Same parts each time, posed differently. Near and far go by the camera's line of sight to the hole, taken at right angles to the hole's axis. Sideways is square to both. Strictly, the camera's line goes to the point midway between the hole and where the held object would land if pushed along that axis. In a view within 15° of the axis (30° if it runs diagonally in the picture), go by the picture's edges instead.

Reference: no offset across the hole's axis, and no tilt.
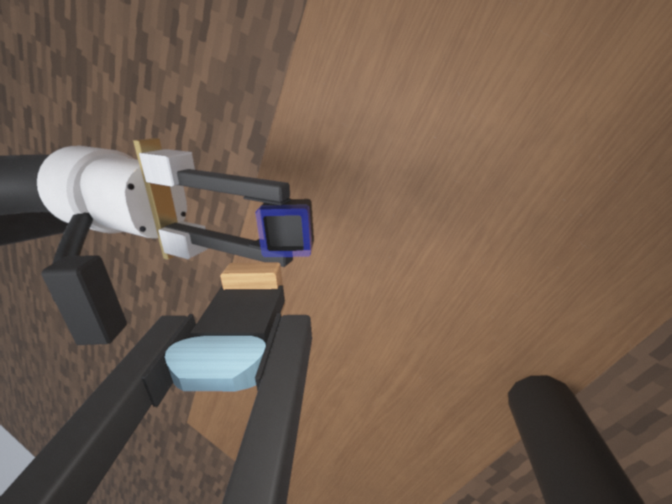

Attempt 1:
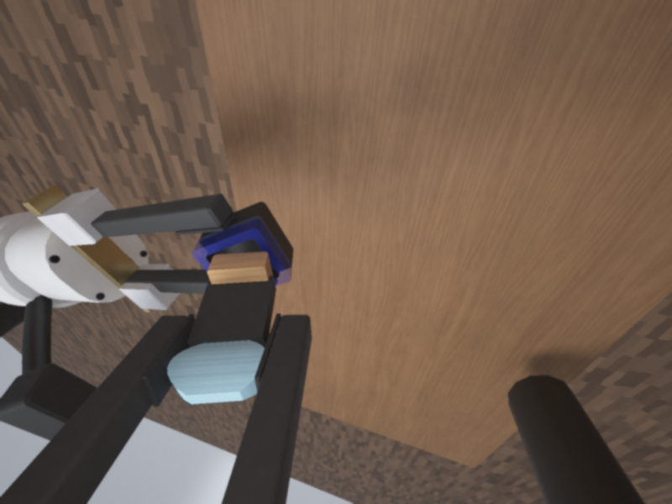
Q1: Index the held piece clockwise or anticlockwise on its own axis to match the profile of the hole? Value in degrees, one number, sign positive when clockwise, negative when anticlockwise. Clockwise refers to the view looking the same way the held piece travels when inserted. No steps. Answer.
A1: -20

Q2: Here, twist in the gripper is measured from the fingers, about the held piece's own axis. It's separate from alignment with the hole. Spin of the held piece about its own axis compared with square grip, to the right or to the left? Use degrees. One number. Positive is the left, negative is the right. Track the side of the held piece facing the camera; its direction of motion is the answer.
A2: -1

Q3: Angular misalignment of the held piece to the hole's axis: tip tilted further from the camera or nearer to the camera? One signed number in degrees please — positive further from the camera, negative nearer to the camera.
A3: 0

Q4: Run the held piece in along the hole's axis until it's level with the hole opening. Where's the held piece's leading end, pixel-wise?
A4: (247, 269)

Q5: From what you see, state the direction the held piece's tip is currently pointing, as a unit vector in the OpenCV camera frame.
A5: [-0.06, -0.62, 0.78]

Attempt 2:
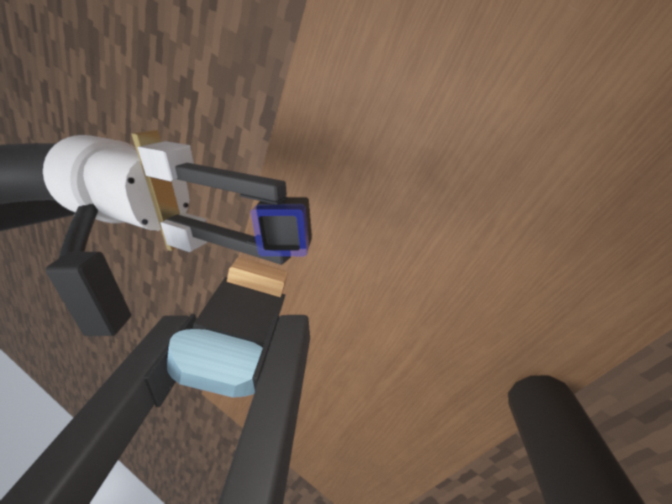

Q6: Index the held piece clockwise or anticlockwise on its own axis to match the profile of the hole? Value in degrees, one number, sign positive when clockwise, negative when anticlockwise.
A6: -20

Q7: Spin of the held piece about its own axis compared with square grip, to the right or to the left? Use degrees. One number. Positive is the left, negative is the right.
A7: -20

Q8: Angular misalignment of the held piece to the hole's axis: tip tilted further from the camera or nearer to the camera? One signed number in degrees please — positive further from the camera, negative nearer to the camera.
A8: 5

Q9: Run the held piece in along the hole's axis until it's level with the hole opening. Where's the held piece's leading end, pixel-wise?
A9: (287, 228)

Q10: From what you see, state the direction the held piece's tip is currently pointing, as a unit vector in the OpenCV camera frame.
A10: [0.04, -0.43, 0.90]

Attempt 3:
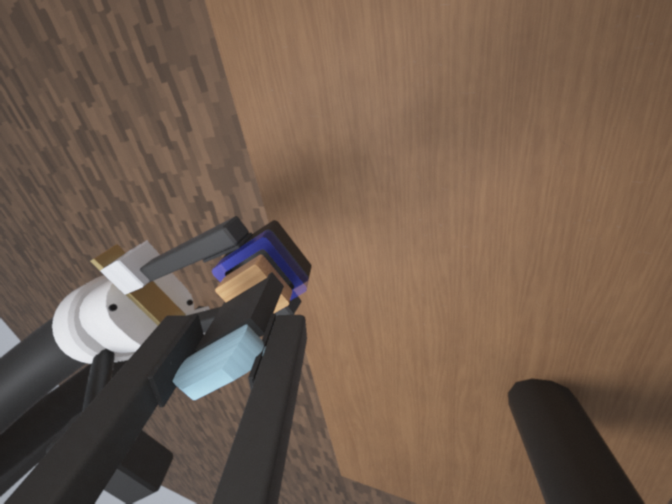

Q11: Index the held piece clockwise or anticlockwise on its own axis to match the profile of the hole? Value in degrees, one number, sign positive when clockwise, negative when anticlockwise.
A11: 0

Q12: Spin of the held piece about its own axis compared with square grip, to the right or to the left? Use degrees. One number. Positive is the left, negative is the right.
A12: 32

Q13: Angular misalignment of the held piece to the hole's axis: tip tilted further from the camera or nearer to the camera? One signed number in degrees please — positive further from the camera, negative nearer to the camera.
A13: 0

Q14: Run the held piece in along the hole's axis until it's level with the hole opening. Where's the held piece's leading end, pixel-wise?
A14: (260, 281)

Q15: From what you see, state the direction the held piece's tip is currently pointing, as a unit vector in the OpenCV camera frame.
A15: [0.04, -0.44, 0.90]

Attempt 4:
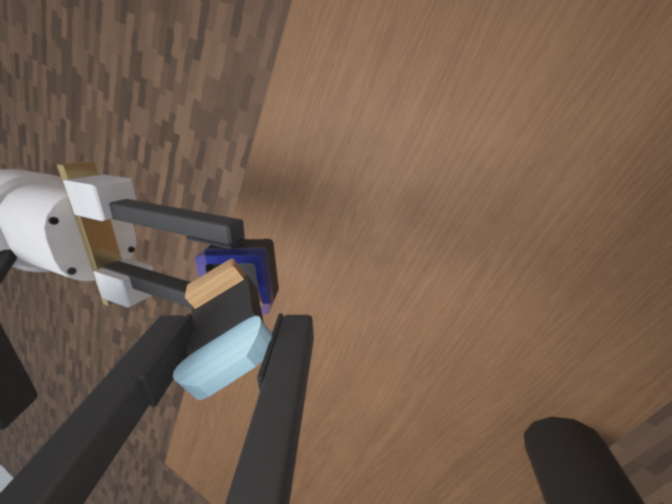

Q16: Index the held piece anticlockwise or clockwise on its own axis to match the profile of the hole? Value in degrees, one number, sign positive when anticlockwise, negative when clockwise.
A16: -25

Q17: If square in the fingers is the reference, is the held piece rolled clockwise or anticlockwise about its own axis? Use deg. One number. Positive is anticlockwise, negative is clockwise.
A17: 25

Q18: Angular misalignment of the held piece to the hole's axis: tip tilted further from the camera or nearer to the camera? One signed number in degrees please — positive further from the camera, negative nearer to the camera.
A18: 14

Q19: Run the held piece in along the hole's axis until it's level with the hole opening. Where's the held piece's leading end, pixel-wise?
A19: (232, 279)

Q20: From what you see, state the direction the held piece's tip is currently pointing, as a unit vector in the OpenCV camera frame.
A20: [-0.32, -0.35, 0.88]

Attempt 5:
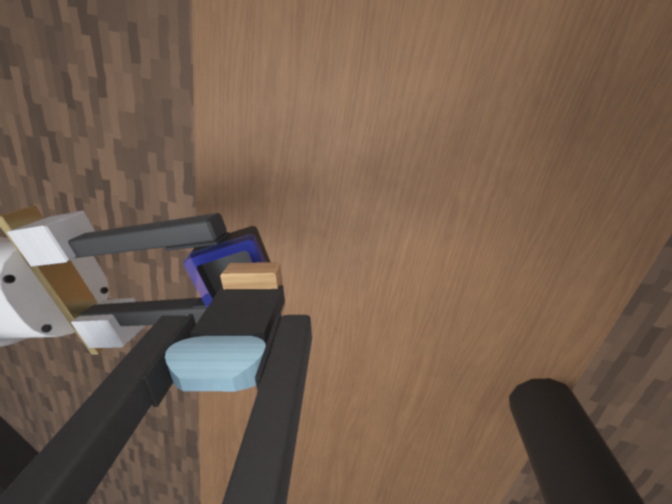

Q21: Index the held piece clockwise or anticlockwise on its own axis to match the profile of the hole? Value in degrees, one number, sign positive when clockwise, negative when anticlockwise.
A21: -13

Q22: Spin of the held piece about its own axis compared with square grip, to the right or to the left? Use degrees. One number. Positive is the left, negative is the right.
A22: 0

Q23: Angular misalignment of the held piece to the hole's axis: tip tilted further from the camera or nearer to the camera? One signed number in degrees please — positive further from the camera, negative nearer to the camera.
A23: -7

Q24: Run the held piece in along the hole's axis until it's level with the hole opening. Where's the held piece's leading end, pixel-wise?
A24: (259, 278)

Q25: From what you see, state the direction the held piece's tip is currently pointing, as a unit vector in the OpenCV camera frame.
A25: [0.04, -0.43, 0.90]

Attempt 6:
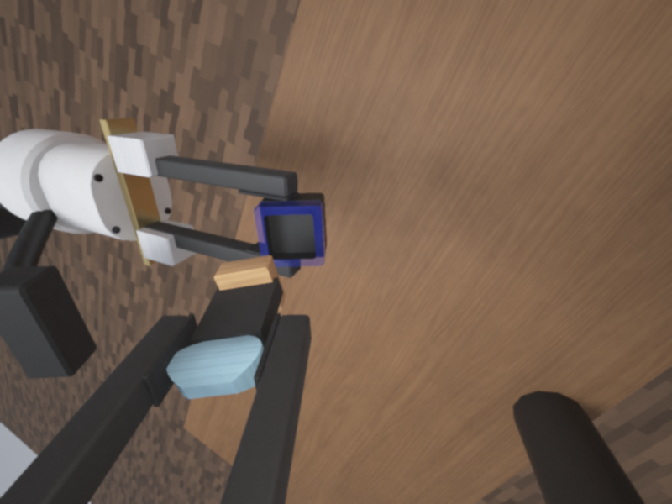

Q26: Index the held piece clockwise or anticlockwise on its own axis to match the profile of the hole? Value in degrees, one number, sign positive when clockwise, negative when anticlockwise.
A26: 9

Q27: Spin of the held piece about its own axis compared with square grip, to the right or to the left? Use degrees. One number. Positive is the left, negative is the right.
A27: 9

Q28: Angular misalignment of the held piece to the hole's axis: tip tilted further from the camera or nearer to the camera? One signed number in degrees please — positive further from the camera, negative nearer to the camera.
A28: -3

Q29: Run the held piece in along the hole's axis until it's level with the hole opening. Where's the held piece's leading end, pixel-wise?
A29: (266, 257)

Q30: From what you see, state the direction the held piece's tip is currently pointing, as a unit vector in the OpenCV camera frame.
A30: [0.01, -0.51, 0.86]

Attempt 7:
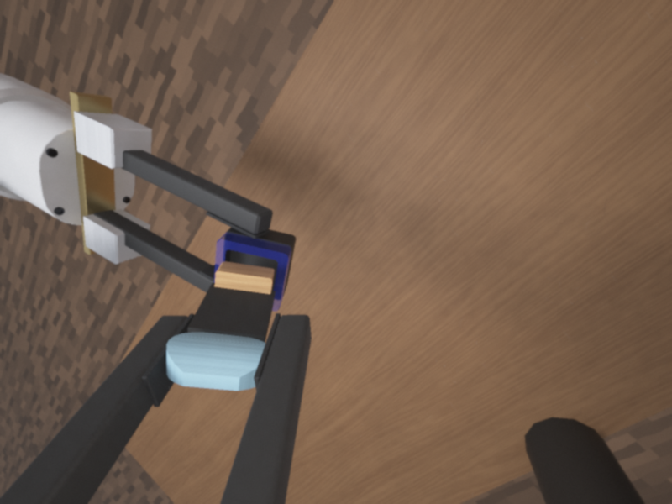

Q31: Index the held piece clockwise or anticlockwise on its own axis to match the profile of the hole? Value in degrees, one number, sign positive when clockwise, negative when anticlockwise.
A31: 1

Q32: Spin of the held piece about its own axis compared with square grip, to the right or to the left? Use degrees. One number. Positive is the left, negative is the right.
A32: -14

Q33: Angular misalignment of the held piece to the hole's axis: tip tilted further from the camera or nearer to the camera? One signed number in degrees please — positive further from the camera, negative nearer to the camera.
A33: 5

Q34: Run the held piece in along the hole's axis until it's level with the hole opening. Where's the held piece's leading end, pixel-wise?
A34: (249, 281)

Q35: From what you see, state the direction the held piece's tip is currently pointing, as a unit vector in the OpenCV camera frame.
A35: [-0.08, -0.40, 0.91]
